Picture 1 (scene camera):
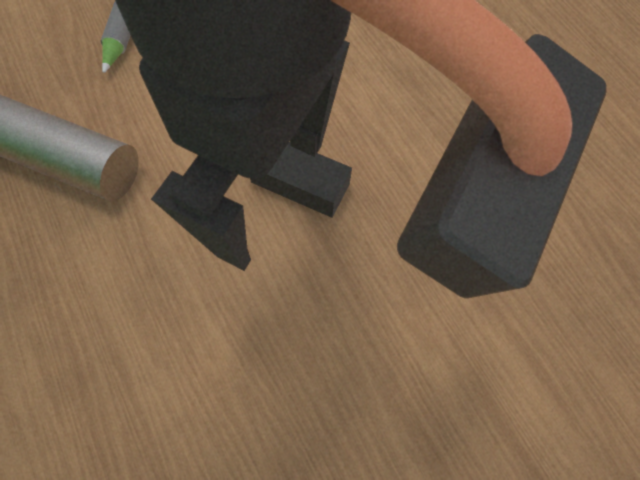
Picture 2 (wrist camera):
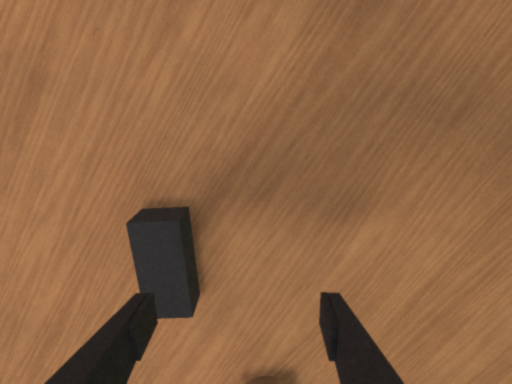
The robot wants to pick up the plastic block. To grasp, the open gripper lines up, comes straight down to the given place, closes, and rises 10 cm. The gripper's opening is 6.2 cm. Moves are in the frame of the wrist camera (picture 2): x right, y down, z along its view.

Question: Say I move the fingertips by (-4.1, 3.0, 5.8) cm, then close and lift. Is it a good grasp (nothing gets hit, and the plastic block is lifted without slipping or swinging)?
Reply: No.
